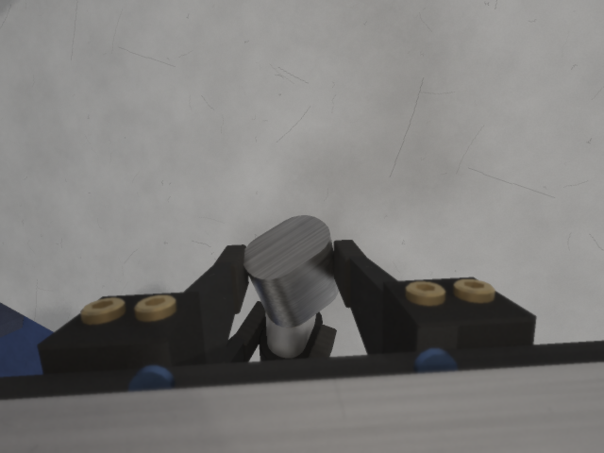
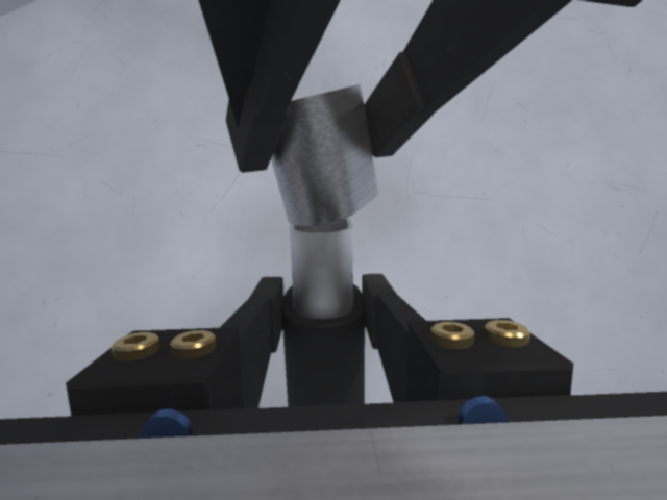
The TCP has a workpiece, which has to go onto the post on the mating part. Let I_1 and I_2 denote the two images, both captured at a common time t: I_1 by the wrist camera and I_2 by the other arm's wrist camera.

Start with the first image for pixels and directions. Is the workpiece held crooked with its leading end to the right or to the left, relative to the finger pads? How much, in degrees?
10° right
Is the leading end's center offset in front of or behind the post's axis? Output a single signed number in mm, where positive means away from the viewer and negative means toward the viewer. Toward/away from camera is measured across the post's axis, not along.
-2
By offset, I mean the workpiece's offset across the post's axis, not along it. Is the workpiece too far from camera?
No
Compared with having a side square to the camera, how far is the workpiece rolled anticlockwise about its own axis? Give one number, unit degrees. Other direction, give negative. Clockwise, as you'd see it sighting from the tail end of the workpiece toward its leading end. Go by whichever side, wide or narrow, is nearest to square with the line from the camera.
21
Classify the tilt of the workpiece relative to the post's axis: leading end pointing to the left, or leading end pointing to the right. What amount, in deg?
13° right
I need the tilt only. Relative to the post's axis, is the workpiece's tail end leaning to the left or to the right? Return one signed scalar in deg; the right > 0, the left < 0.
-13
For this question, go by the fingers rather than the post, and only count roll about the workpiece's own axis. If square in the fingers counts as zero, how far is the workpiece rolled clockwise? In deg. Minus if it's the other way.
-32
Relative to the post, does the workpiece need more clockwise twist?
No.
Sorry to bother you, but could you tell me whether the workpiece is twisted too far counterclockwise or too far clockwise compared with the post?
Clockwise
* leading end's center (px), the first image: (302, 295)
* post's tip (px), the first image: (293, 298)
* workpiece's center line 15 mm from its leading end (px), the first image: (294, 271)
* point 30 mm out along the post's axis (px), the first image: (295, 246)
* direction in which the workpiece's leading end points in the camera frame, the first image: [0.18, 0.71, 0.69]
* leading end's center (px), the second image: (334, 205)
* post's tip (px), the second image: (321, 222)
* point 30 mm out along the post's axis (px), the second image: (318, 112)
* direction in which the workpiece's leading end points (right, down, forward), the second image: [0.21, 0.89, 0.40]
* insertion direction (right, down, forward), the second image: [0.02, 0.96, 0.29]
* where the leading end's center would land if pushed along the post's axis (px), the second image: (335, 222)
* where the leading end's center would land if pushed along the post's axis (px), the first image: (301, 302)
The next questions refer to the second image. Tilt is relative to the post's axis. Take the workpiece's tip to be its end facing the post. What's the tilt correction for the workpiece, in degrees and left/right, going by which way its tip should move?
11° left
